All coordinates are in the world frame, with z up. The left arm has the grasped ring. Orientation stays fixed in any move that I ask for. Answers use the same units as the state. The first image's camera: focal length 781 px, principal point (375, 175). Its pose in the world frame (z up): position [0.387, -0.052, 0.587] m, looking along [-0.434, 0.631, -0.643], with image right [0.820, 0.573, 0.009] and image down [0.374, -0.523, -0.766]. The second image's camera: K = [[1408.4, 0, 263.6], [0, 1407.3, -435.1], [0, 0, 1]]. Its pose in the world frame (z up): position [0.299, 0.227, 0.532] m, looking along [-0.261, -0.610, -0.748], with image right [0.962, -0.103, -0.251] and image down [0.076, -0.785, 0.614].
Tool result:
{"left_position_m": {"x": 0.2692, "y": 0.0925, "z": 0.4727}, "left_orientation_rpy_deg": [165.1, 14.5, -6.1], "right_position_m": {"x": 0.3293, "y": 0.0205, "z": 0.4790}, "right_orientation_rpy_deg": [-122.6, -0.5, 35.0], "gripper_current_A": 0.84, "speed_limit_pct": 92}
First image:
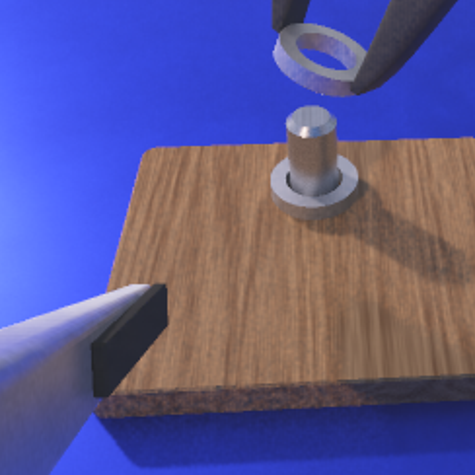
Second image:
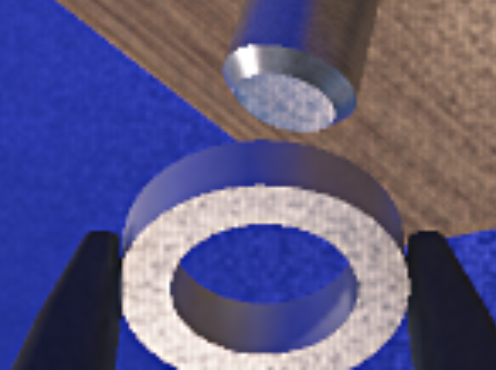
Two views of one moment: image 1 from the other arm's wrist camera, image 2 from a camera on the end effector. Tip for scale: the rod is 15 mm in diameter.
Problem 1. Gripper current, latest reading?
0.84 A
